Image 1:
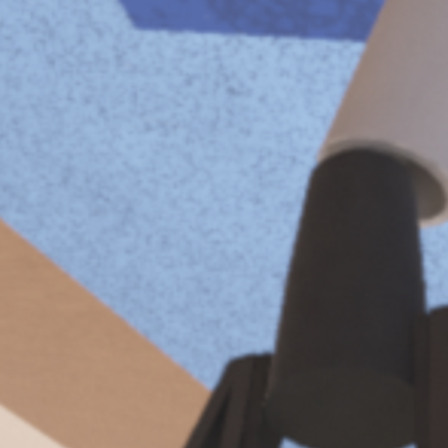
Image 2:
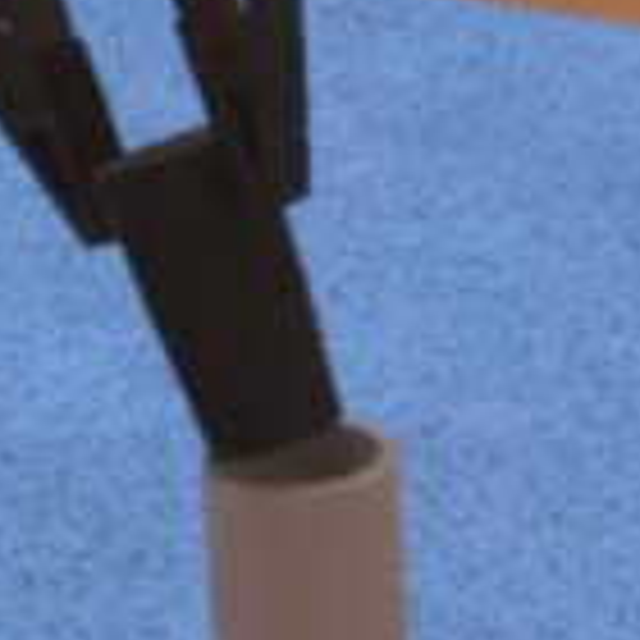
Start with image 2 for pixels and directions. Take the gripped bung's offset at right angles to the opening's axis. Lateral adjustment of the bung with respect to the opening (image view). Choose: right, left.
Right
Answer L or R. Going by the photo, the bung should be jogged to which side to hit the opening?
R
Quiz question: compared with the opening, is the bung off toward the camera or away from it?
Toward it
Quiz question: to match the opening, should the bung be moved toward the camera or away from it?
Away from it
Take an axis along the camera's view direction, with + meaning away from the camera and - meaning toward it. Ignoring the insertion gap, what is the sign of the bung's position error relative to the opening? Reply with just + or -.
-
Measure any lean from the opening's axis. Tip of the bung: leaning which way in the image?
Right
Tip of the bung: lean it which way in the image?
Left
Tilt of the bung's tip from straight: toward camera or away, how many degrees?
Toward, 11°
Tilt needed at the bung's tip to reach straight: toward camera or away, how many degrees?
Away, 11°
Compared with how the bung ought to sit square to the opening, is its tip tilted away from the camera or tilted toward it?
Toward it
